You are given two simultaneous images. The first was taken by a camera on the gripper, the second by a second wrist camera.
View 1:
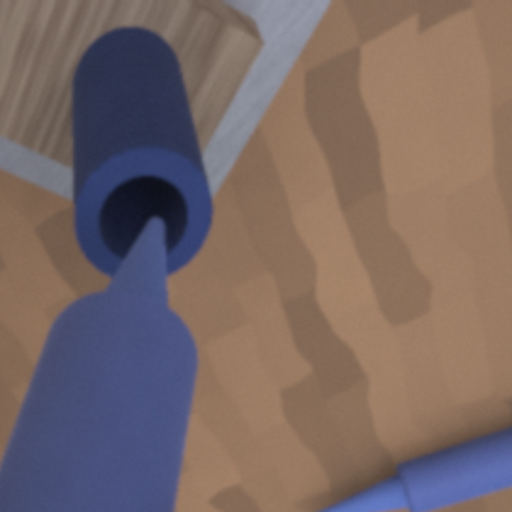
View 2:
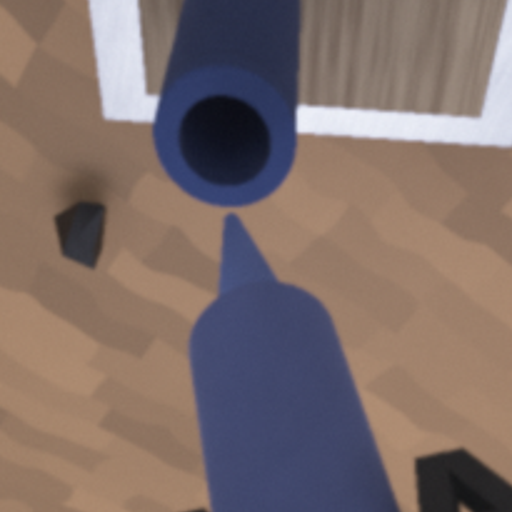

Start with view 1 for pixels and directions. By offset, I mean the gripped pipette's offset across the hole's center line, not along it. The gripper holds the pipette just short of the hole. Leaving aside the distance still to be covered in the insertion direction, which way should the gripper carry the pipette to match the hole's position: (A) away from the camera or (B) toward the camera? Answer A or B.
A
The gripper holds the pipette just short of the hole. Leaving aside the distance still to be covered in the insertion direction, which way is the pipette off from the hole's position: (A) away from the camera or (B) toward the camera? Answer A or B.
B
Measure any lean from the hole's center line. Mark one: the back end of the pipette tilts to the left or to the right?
left
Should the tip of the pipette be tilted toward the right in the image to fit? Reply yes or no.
no
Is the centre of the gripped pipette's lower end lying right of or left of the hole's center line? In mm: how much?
1.7 mm right
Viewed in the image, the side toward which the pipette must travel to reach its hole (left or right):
Left
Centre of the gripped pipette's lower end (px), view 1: [155, 225]
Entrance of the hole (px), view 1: [143, 221]
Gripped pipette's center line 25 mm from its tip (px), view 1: [129, 326]
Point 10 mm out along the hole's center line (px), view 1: [147, 254]
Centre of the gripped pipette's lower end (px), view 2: [231, 220]
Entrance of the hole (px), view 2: [224, 142]
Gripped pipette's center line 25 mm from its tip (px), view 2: [255, 315]
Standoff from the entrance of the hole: 12.1 mm
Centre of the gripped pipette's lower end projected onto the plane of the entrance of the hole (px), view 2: [236, 176]
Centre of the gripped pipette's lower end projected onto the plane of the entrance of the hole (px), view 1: [150, 185]
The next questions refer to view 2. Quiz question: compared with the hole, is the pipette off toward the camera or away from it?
Away from it
